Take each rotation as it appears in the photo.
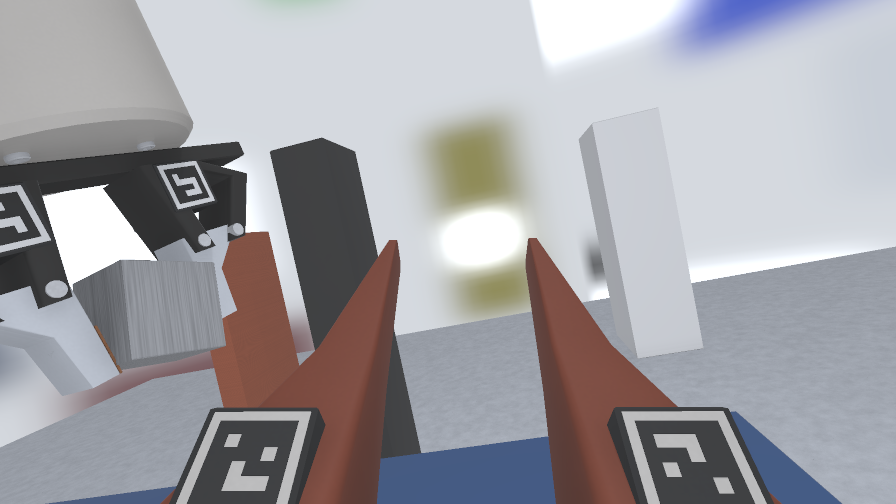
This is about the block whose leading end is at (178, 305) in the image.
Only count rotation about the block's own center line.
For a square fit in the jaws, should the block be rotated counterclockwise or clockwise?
Counterclockwise
